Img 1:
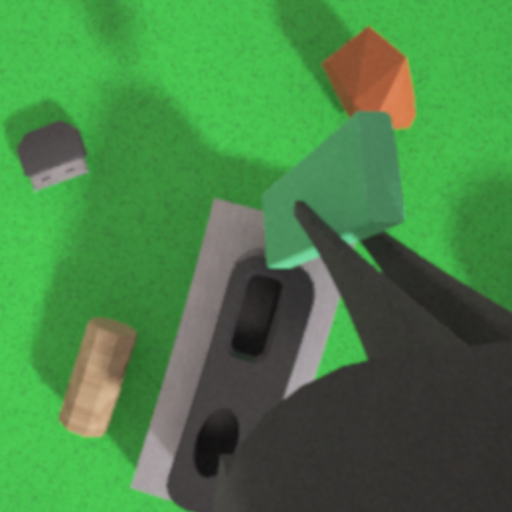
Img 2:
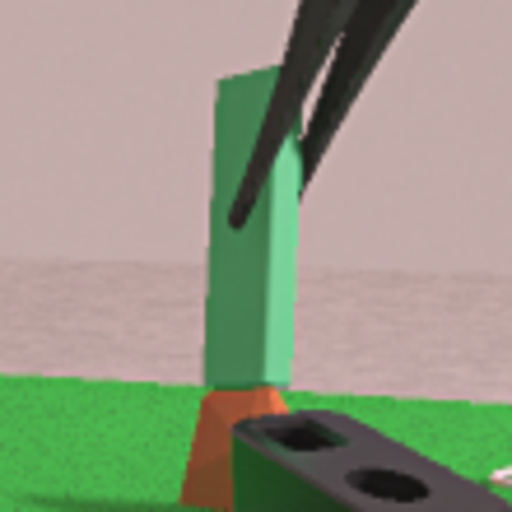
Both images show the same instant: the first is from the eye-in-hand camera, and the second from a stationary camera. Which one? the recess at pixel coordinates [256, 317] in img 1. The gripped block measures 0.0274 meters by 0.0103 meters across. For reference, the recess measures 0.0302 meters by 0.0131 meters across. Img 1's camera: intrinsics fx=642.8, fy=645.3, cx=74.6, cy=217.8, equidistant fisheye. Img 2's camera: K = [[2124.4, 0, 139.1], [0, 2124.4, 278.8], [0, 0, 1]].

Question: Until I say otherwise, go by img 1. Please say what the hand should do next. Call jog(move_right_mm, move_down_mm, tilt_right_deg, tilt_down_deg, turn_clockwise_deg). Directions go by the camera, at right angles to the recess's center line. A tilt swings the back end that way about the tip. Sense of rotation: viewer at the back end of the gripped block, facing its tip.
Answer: jog(-6.9, 32.3, -15, 12, 17)
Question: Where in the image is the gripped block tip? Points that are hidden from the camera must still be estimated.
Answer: (277, 229)
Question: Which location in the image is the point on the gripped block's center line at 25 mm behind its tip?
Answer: (300, 215)
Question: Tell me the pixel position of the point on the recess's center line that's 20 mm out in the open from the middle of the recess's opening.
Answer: (256, 327)
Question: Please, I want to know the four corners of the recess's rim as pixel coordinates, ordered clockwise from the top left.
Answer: (250, 272), (284, 282), (261, 360), (228, 350)
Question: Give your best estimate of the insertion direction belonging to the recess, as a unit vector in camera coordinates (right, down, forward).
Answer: [0.27, -0.02, 0.96]
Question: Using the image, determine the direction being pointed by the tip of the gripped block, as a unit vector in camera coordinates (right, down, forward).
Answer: [0.01, 0.19, 0.98]
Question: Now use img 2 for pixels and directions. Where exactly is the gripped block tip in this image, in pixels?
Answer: (245, 387)
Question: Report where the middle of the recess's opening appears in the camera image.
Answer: (299, 433)
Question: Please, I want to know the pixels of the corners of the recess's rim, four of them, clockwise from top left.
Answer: (253, 423), (300, 416), (347, 443), (298, 450)
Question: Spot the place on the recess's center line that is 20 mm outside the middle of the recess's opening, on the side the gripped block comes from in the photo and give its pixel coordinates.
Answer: (296, 355)
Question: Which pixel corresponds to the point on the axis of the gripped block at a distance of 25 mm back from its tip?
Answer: (249, 294)
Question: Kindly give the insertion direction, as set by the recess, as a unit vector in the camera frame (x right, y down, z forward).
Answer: [0.05, 0.98, 0.18]
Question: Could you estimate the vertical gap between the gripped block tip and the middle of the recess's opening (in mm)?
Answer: 4.9
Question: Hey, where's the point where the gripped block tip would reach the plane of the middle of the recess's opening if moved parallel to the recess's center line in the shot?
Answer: (246, 406)
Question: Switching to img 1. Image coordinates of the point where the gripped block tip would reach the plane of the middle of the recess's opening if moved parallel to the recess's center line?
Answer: (277, 229)
